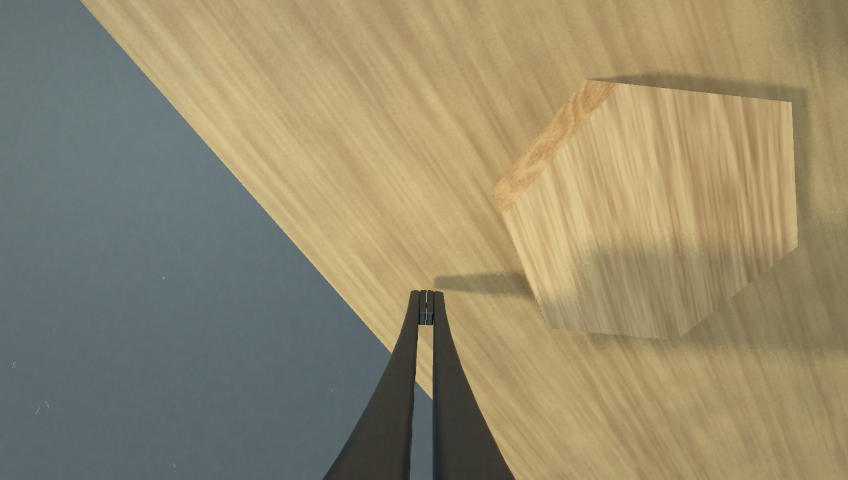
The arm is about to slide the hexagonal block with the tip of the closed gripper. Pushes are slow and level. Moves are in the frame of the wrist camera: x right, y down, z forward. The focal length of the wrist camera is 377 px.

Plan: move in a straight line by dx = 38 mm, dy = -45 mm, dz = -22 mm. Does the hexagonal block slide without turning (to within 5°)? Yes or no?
No

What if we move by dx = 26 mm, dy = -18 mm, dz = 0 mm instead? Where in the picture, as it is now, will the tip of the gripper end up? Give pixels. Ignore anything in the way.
[494, 248]
